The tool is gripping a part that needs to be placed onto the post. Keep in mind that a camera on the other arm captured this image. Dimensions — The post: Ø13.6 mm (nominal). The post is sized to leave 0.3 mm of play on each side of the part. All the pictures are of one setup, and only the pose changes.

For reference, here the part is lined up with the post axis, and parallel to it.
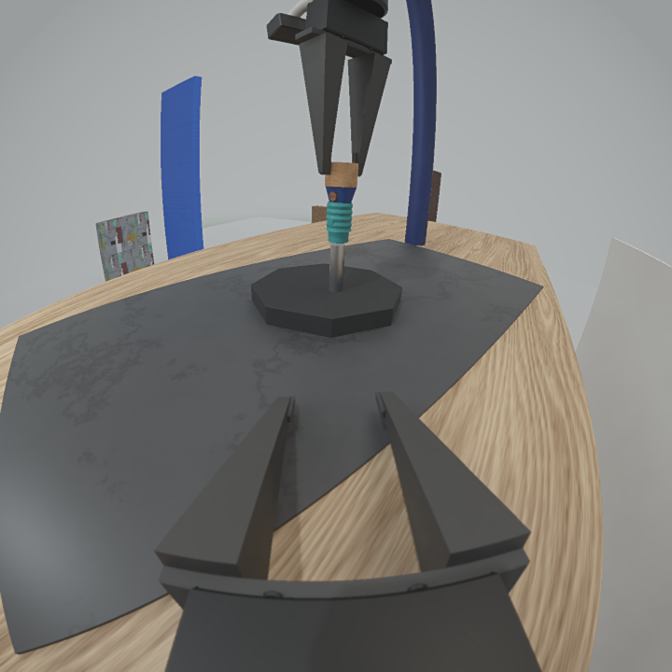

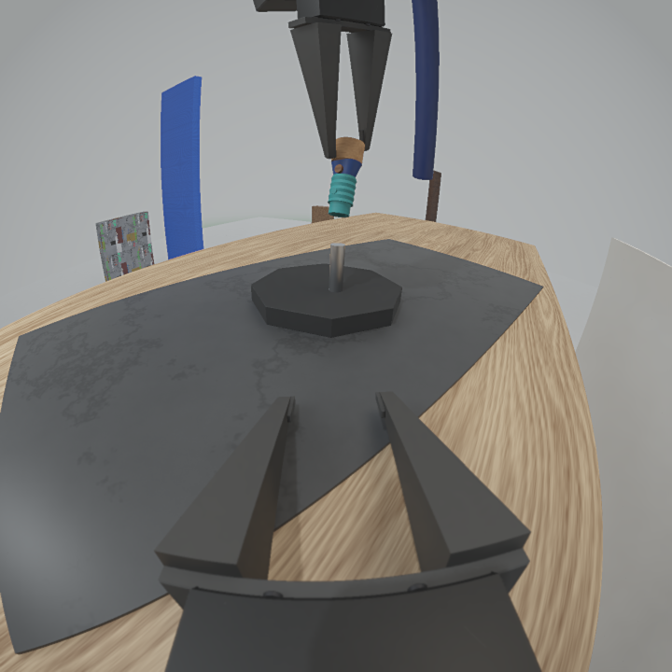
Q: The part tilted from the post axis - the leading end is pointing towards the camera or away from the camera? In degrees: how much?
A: towards, 20.0°
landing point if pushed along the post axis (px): [337, 244]

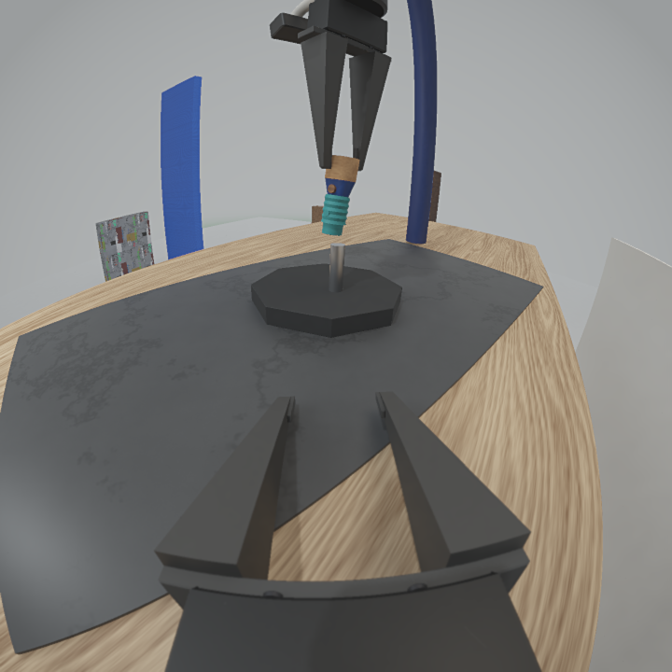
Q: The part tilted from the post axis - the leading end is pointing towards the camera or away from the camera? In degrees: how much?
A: towards, 2.5°
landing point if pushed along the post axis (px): [331, 242]

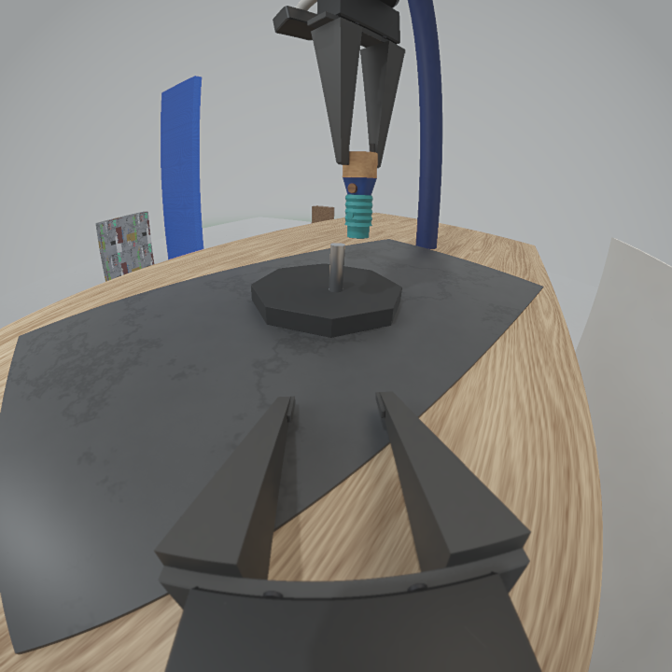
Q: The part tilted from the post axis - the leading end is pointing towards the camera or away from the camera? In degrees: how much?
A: towards, 2.3°
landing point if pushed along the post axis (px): [357, 250]

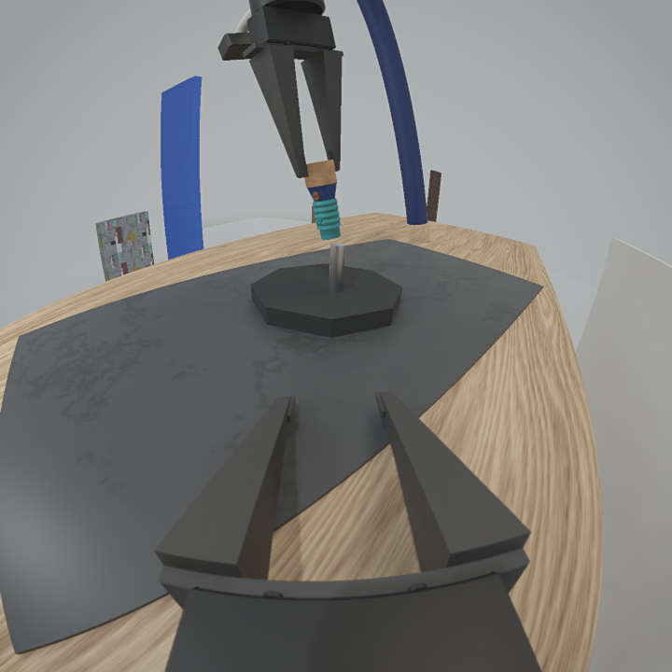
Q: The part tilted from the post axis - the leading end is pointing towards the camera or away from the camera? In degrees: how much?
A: away, 1.3°
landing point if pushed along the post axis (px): [330, 241]

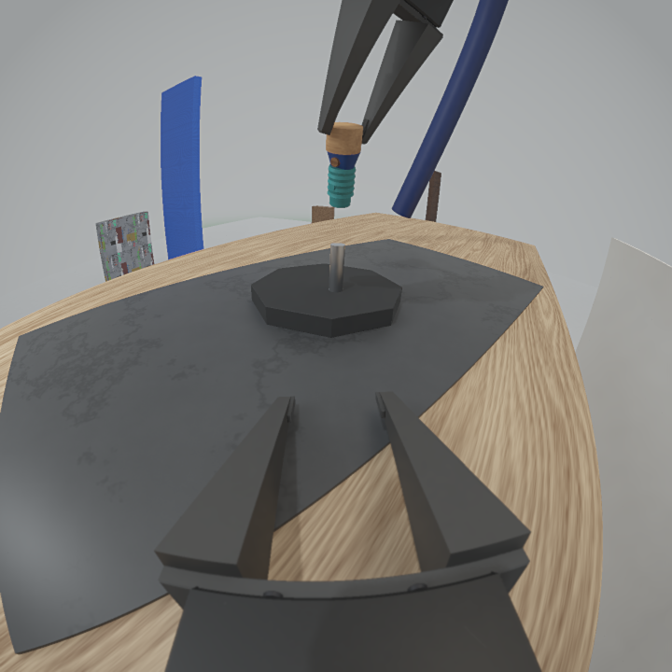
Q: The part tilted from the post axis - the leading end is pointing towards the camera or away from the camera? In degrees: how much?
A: away, 20.8°
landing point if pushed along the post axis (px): [337, 244]

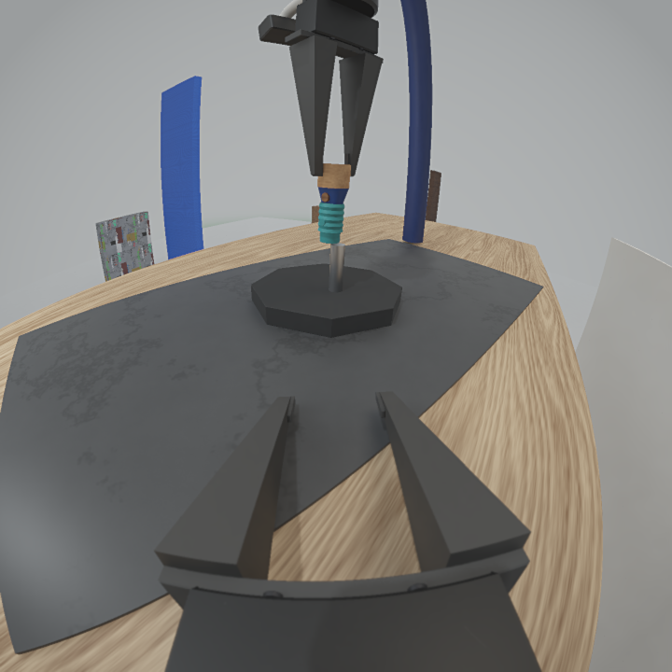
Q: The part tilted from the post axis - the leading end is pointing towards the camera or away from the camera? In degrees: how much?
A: away, 1.5°
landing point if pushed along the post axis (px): [329, 243]

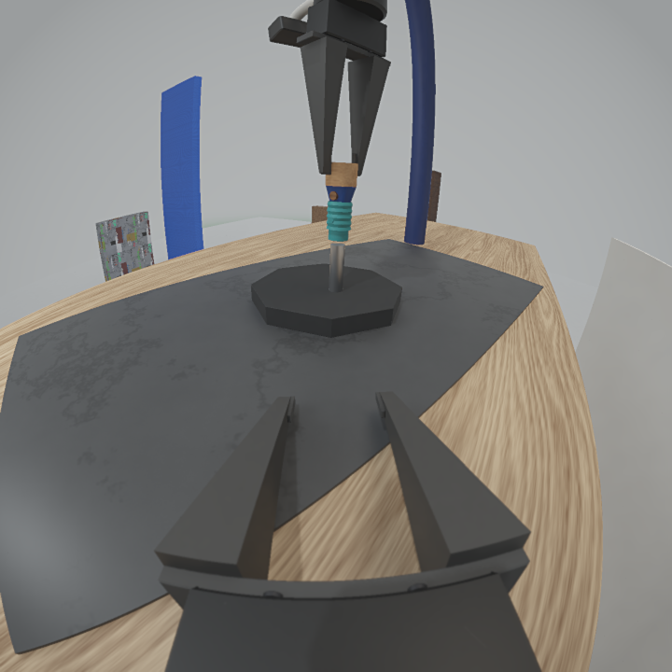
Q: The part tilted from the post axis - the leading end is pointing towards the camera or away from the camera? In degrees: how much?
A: 0.0°
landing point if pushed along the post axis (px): [338, 242]
